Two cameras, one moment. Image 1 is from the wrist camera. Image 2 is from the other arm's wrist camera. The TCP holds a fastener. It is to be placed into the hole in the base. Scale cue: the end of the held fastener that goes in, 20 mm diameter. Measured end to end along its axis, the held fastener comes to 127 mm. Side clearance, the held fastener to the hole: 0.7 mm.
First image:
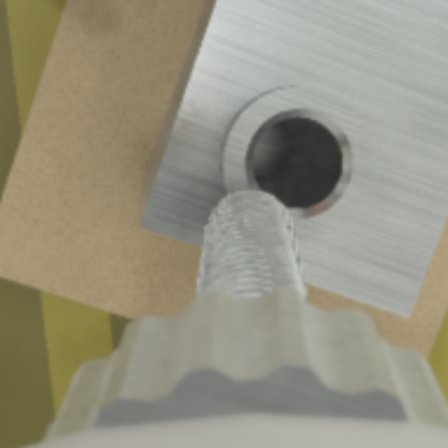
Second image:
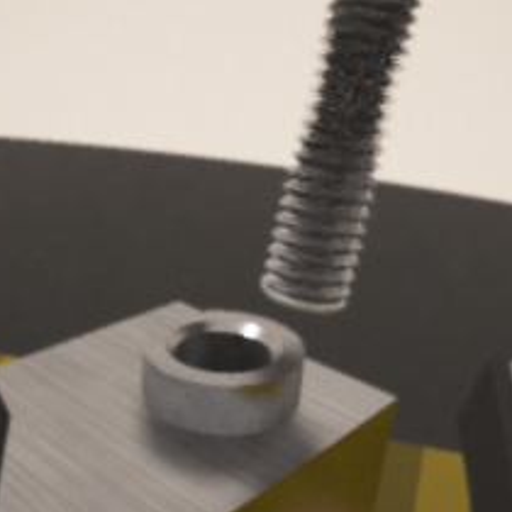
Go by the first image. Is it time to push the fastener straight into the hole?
Not yet. Swing the fastener's tail end 6.2° to the right and 7.1° toward the top of the picture, pivoting on its leading end. Move the fastener 13 mm to the right and 14 mm toward the top of the picture. Then push it straight in.
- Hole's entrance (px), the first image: [299, 164]
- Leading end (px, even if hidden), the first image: [249, 231]
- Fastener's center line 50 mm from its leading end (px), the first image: [251, 309]
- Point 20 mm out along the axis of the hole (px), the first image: [315, 171]
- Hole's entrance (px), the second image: [223, 344]
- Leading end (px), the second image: [302, 297]
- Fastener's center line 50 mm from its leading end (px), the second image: [356, 76]
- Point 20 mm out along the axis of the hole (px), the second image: [229, 258]
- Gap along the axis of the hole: 9 mm
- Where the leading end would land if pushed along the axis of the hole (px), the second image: [298, 332]
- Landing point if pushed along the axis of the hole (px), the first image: [245, 225]
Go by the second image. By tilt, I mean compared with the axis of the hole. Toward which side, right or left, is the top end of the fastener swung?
right
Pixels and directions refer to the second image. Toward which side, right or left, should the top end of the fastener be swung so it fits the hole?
left
